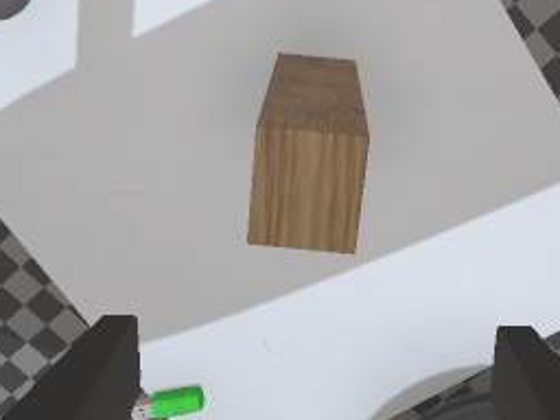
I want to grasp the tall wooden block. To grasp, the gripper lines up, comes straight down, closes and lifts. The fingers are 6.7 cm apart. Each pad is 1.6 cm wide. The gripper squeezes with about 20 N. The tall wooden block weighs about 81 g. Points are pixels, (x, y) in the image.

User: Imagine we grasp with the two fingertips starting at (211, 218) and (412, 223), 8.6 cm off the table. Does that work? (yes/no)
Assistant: yes
